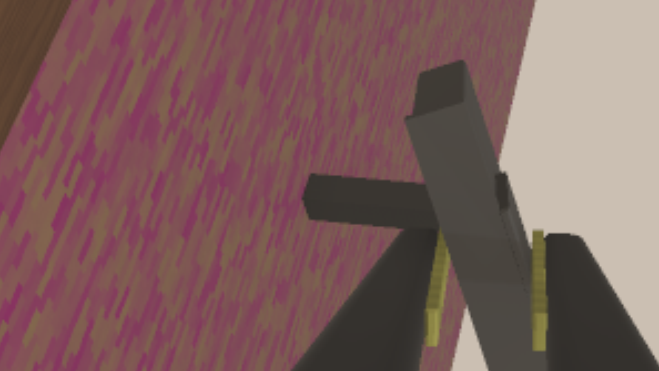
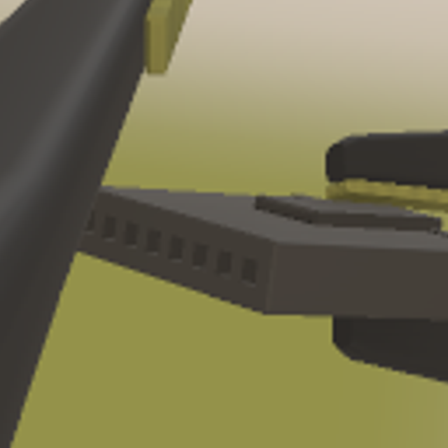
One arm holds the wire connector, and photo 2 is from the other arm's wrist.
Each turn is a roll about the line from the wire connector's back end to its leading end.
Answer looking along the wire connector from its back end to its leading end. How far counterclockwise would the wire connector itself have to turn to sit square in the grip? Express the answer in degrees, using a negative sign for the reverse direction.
-19.2
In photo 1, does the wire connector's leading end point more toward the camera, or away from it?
Away
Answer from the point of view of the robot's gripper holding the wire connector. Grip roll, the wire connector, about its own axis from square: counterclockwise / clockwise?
Counterclockwise
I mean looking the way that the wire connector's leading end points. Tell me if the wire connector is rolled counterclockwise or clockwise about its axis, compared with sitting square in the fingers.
Counterclockwise
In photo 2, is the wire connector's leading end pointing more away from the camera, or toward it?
Toward
